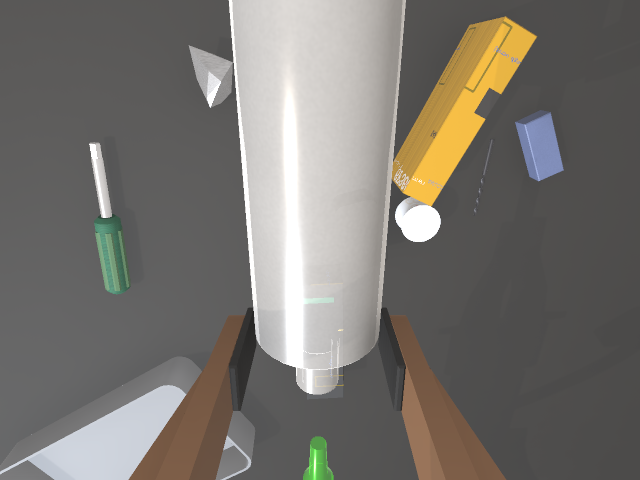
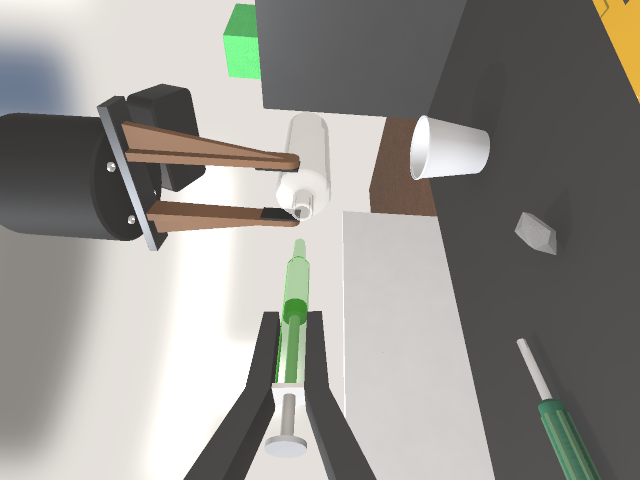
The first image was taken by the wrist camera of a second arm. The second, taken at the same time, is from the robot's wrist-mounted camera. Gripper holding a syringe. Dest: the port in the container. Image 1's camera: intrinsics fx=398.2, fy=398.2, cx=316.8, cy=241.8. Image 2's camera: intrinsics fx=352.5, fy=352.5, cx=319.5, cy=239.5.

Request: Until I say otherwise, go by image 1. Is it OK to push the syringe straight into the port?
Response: Yes. It's lined up and straight, so slide it straight in.
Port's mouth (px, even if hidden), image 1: x=317, y=379
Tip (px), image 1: x=318, y=443
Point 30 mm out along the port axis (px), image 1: x=317, y=454
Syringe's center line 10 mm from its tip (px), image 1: x=318, y=465
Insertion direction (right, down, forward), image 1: [0.00, -0.91, -0.42]
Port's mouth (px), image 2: x=302, y=212
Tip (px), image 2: x=300, y=242
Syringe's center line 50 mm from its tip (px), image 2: x=293, y=331
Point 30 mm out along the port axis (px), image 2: x=299, y=249
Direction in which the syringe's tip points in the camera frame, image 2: [0.00, -0.64, 0.77]
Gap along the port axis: 25.1 mm
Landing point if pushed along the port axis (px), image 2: x=302, y=211
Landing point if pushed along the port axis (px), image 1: x=318, y=379

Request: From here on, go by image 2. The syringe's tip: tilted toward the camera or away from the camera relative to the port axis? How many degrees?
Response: 0 deg
